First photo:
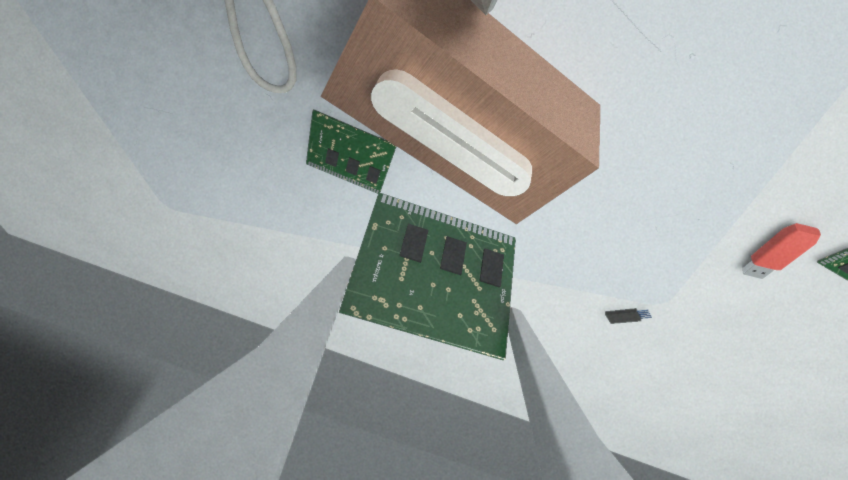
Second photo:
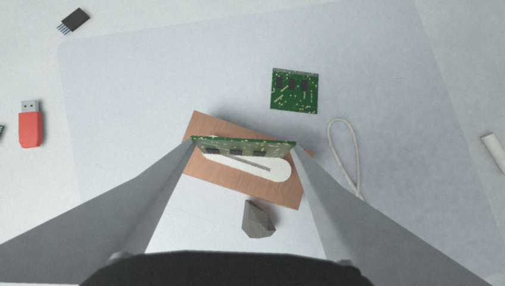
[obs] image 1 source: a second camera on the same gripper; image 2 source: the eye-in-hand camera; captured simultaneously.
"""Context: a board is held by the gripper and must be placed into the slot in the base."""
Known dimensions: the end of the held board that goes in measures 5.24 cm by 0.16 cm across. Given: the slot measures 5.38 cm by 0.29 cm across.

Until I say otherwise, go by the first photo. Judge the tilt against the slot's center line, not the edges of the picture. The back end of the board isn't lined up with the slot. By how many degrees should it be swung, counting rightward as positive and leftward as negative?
-4.0°
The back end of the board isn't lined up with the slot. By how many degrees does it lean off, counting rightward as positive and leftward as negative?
+4.0°
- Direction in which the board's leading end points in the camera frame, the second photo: [-0.06, 0.19, 0.98]
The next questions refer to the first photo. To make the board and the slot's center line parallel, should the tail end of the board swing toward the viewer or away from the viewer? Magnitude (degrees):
1.3° toward
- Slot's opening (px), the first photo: (466, 146)
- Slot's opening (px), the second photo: (239, 159)
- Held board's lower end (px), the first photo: (448, 216)
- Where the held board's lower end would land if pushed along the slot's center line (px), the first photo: (469, 143)
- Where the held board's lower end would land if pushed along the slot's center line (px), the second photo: (239, 161)
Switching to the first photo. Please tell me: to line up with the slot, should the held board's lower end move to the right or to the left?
Left
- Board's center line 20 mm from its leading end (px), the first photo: (439, 261)
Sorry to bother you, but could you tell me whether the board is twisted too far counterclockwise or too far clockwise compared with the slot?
Counterclockwise
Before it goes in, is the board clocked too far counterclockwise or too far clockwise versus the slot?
counterclockwise
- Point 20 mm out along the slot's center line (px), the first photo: (456, 179)
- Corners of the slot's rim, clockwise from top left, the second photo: (209, 147), (271, 168), (270, 171), (208, 150)
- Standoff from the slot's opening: 41 mm
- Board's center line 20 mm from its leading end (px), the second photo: (243, 149)
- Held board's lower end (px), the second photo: (243, 154)
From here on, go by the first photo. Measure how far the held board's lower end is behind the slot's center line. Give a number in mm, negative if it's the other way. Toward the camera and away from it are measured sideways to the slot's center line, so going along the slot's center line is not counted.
-2
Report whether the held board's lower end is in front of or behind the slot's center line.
In front
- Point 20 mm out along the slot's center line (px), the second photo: (241, 156)
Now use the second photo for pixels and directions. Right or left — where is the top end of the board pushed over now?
It is pushed over to the left.
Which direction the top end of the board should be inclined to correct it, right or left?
It should be inclined to the right.
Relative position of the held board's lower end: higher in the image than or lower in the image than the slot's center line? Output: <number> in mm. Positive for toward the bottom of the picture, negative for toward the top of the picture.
2
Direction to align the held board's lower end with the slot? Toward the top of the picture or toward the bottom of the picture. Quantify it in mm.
2 mm up
